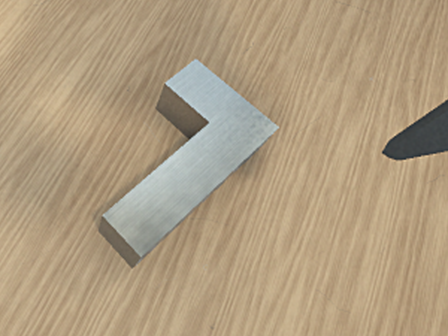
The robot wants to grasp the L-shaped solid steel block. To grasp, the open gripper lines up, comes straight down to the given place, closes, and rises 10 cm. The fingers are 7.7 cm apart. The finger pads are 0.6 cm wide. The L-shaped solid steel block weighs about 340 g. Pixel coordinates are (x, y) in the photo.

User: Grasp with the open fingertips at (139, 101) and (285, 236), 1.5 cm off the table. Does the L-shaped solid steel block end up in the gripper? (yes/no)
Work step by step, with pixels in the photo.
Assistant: Way in: clear.
The fingers overlap it by 0.6 cm from their tips.
Width at the pads: 1.9 cm
Once gripped, the pads press on it head-on.
Weight: about 340 g
Center of mass: (190, 159), 0.6 cm horizontally from the middle of where it's gripped
The pads can hold that.
Answer: yes
